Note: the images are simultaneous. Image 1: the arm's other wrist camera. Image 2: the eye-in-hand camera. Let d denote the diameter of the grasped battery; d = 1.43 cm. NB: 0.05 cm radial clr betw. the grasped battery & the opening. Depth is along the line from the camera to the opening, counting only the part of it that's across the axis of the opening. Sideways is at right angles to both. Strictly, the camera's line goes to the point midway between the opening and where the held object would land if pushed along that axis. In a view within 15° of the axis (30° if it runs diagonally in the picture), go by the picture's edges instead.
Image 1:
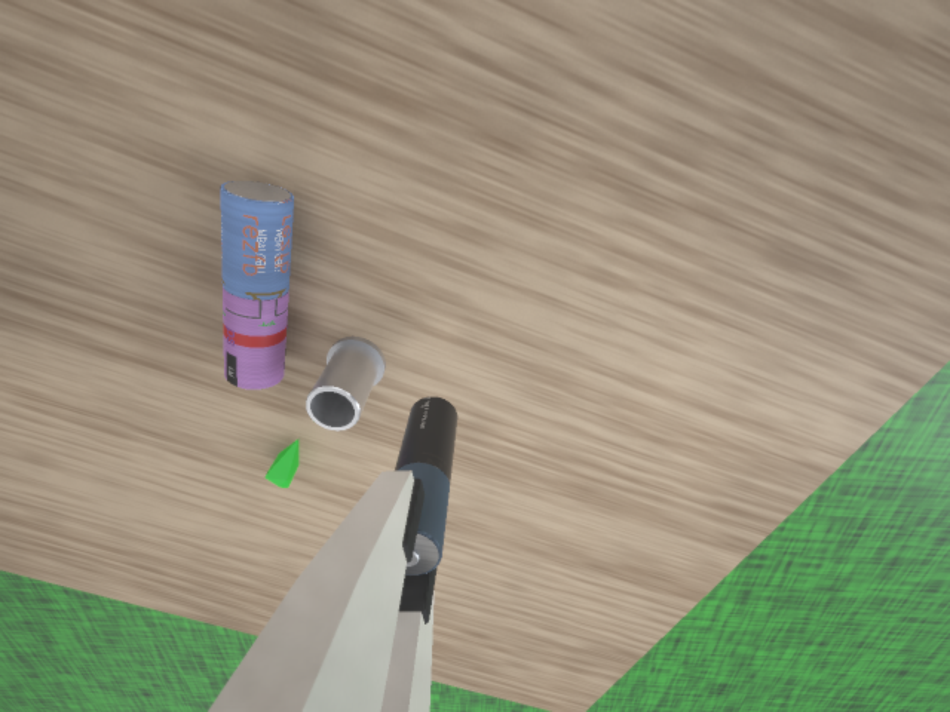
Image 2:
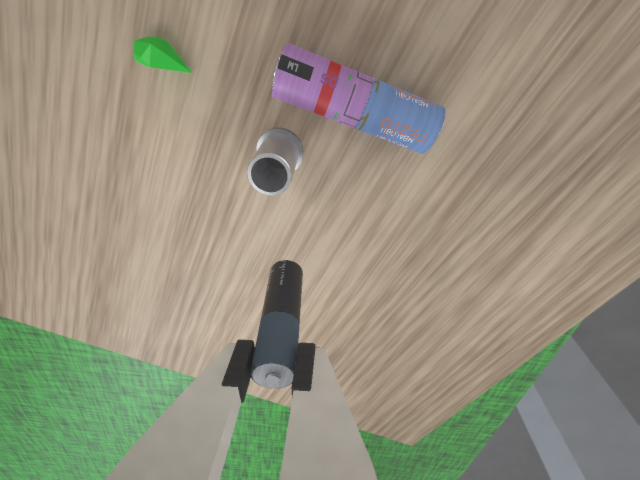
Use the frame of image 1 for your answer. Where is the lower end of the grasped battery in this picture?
(433, 416)
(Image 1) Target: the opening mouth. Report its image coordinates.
(332, 409)
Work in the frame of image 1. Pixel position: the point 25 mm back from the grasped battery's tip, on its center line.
(423, 472)
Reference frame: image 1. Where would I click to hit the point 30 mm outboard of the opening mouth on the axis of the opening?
(300, 472)
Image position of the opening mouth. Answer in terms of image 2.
(269, 175)
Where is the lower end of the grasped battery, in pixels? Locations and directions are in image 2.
(286, 272)
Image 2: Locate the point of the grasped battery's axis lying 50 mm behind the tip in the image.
(273, 376)
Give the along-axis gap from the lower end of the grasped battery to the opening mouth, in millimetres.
15.9 mm
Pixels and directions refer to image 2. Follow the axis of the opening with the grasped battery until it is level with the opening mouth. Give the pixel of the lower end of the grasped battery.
(290, 251)
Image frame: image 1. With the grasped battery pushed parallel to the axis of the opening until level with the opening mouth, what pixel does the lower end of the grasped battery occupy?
(440, 386)
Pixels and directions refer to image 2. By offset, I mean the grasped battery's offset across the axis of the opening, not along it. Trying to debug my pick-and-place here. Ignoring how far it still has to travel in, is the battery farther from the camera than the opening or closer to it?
Farther
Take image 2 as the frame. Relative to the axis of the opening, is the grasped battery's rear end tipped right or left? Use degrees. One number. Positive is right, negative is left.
3
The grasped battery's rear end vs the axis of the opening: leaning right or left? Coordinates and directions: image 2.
right
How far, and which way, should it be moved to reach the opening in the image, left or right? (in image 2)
18.7 mm left
